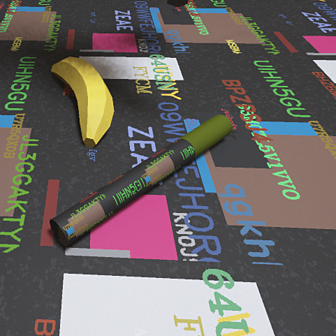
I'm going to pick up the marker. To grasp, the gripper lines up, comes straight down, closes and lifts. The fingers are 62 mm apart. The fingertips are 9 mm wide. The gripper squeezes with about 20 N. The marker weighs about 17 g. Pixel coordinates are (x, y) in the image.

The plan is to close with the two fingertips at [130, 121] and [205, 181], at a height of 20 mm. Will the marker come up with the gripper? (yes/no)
no
